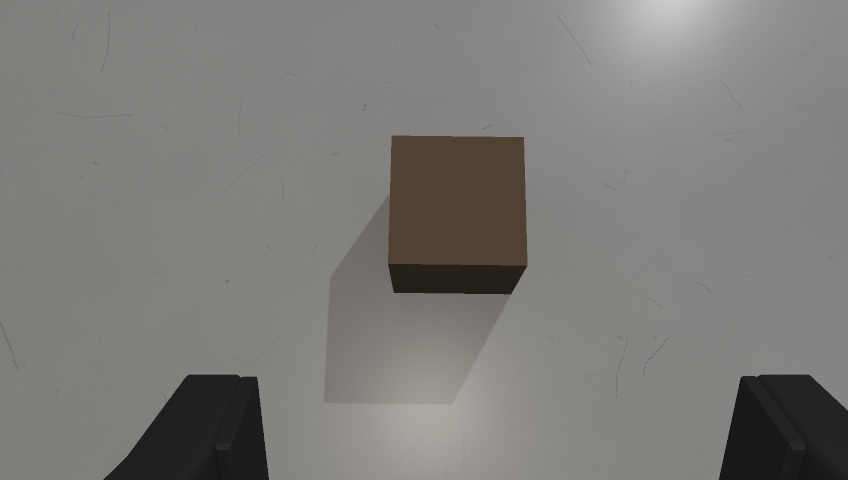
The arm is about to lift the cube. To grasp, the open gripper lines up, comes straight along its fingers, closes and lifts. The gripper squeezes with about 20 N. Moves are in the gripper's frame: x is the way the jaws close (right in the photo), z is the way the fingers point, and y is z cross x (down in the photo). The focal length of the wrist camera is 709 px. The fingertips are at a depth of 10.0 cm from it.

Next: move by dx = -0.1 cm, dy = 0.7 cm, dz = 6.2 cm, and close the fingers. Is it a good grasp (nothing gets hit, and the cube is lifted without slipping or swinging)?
Yes

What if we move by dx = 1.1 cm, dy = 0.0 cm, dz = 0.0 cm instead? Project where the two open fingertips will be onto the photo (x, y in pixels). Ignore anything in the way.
[340, 442] and [799, 442]

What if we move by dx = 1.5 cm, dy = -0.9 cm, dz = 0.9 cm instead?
[374, 356] and [813, 356]

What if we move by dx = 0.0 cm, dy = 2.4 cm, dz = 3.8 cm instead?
[314, 414] and [632, 414]
